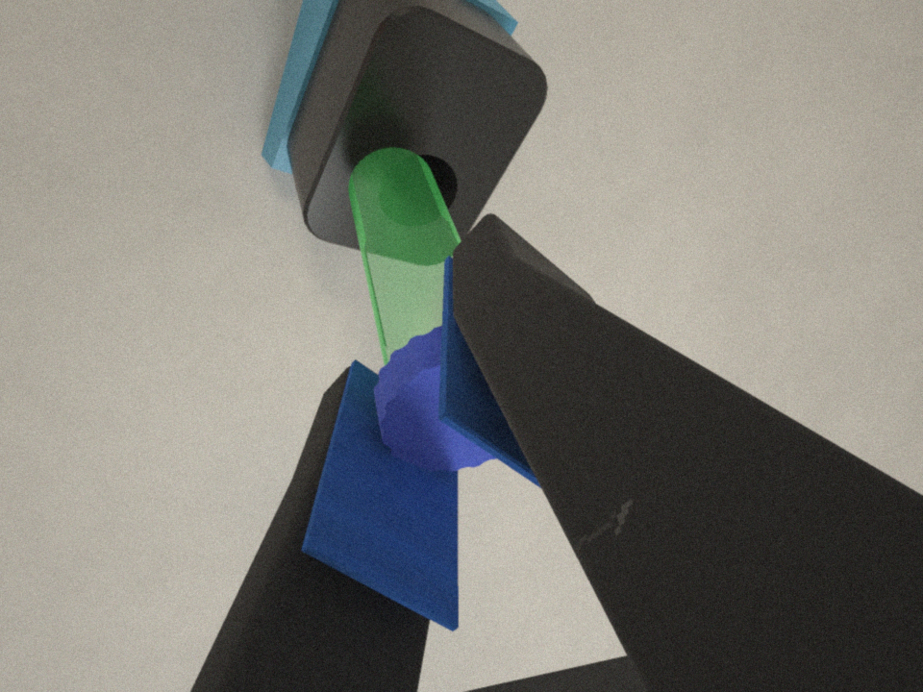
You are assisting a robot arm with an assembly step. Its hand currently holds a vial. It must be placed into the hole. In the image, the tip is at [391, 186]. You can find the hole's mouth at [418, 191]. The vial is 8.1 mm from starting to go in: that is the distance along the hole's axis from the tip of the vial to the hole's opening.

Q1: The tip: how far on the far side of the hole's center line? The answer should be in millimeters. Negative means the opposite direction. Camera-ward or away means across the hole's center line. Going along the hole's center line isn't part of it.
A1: -9.8

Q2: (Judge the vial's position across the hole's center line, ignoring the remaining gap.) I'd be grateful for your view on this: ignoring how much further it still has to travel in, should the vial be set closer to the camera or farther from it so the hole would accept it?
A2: farther

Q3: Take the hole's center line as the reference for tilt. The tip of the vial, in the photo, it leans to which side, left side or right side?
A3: right

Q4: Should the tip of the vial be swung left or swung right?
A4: It should be swung left.

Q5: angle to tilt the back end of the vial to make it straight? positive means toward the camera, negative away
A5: -6°

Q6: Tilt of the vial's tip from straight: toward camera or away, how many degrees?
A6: Away, 6°

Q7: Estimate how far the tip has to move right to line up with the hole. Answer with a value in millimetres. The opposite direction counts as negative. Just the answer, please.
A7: +5.1

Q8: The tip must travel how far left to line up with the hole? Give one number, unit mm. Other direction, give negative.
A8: -5.1

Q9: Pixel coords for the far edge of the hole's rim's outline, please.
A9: [431, 221]

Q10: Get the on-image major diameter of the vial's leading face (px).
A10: 77 px

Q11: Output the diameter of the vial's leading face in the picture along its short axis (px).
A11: 70 px

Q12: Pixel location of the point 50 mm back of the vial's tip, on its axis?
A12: [437, 333]

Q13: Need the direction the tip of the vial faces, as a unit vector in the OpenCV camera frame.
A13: [-0.23, -0.65, 0.73]

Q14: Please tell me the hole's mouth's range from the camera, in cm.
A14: 15.4 cm

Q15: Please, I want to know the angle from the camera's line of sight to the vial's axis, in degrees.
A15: 28°

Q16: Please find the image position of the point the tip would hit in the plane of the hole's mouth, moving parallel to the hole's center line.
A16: [383, 167]
